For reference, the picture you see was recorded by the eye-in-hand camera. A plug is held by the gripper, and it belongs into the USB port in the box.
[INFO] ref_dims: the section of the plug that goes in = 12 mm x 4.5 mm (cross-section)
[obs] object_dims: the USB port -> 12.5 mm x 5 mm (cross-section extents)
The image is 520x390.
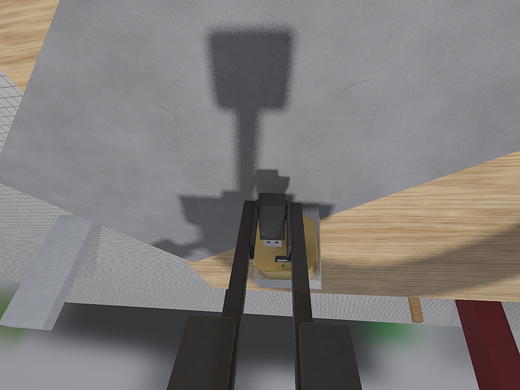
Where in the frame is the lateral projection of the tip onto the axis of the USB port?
x=277, y=243
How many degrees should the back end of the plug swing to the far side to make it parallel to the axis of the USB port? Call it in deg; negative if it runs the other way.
-1
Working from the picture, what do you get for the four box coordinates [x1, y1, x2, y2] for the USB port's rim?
[274, 255, 292, 262]
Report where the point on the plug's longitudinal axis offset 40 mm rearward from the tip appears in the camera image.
x=272, y=207
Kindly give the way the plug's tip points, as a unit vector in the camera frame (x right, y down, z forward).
[0.05, 0.64, 0.77]
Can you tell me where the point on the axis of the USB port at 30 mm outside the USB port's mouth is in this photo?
x=276, y=240
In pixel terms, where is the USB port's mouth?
x=283, y=258
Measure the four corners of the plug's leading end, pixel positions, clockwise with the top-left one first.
x=264, y=240, x=281, y=241, x=281, y=247, x=263, y=246
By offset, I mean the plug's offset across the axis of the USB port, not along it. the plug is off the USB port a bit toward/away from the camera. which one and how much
away, 1.2 mm
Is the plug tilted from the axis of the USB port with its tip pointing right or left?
left
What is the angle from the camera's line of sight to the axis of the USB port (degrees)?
25°
